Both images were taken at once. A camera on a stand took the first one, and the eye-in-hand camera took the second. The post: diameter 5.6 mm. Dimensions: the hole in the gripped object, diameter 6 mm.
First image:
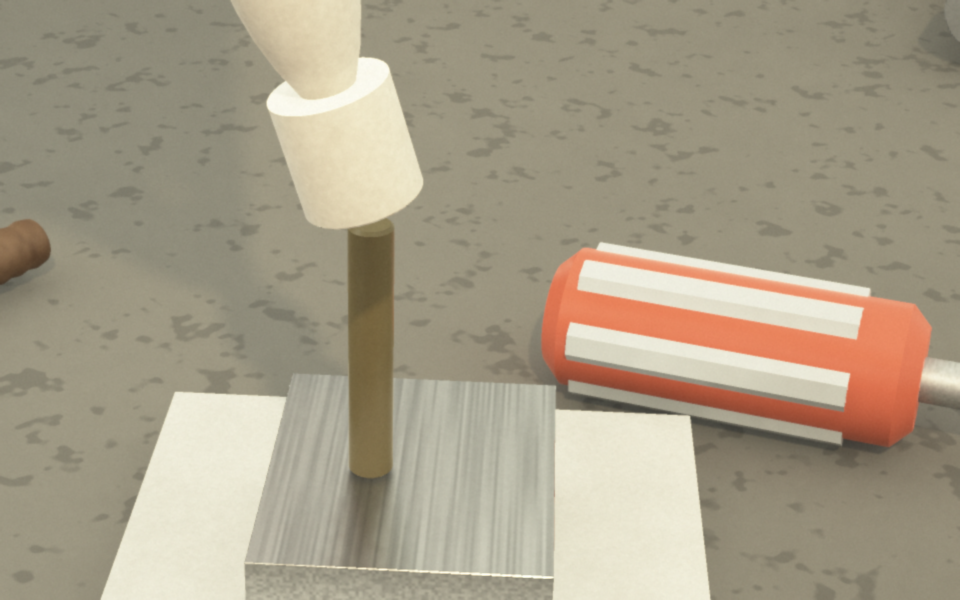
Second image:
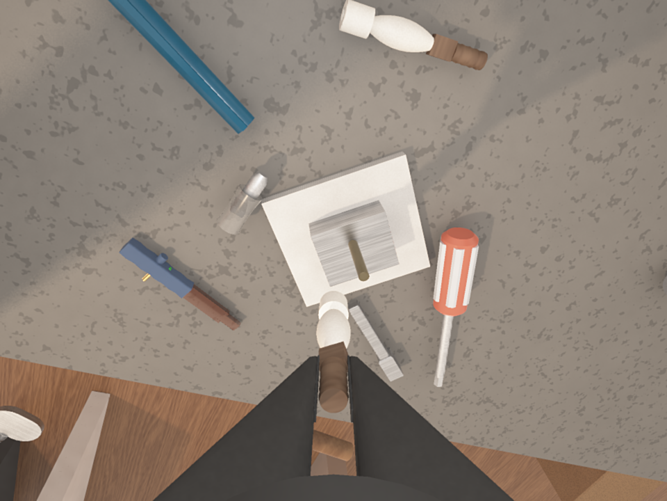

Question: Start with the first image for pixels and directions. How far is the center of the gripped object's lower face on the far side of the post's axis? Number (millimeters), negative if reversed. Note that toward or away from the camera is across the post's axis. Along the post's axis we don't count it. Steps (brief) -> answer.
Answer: The first image: leading end at (364, 199), post at (371, 223)
The second image: leading end at (333, 303), post at (364, 277)
Let g be the gap along the axis, d the offset away from the first image's camera, and s the offset to the right in the first image
s ≈ -0.7 mm
In the first image it looks 2.6 mm out along the axis: 0.9 g + 0.44 d = 2.6
In the second image it looks -17.6 mm across the axis (right is positive): 1.0 d + 0.09 s = -17.6
Solving: g = 11.5 mm, d = -17.5 mm
Answer: -17.5

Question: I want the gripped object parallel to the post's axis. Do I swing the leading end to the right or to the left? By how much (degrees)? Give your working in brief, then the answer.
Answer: Leading end at (364, 199)
20 mm back along its center line: (308, 27)
If it were straight, that would be at (364, 19)
The difference has a component of 55.9 px to the left
At about 9.93 px/mm, that's 55.9 / 9.93 = 5.6 mm
Its tail end leans asin(5.6 / 20) = 16° that way, so its leading end points to the right
Answer: left, 16°
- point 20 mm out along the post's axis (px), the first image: (371, 63)
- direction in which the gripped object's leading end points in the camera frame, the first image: [0.25, 0.84, 0.48]
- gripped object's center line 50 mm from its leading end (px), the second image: (333, 357)
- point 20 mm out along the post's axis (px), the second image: (372, 301)
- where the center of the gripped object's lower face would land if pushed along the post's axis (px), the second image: (330, 289)
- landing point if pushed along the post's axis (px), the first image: (364, 294)

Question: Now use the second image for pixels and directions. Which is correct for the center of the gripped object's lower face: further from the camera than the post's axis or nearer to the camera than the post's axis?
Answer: further

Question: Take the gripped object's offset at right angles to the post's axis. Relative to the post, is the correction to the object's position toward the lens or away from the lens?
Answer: Toward the lens
